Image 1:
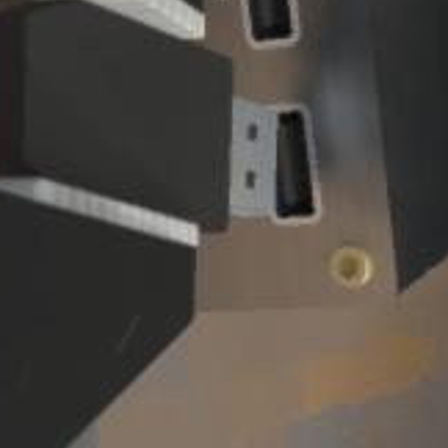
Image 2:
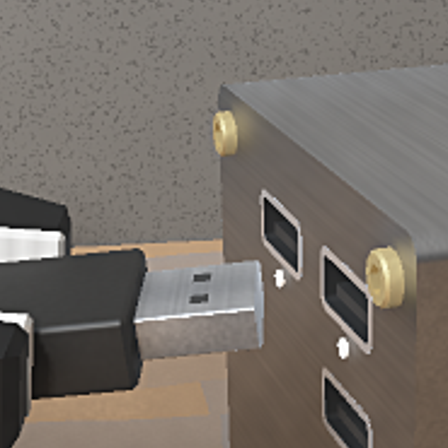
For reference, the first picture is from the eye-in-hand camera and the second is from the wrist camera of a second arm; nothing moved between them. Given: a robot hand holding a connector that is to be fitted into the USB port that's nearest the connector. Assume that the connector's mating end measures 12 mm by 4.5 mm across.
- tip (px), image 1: (260, 164)
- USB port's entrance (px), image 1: (289, 165)
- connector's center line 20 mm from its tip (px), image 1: (161, 135)
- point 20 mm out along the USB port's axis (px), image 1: (218, 196)
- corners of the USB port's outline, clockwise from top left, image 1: (262, 113), (302, 110), (315, 216), (276, 218)
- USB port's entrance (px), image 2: (345, 298)
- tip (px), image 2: (260, 303)
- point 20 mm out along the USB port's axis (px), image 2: (149, 324)
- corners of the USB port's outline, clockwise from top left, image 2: (323, 253), (368, 295), (368, 346), (324, 300)
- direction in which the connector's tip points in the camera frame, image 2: [0.99, -0.11, -0.07]
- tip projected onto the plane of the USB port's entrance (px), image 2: (340, 292)
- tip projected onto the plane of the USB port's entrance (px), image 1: (288, 152)
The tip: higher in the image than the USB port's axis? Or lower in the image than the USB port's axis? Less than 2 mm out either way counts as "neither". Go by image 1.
neither
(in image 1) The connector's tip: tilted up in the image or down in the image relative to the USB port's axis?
down
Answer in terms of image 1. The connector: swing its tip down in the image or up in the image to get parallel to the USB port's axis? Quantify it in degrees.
19 deg up
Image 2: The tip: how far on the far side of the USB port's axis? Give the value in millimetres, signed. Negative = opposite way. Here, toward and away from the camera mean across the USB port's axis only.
1
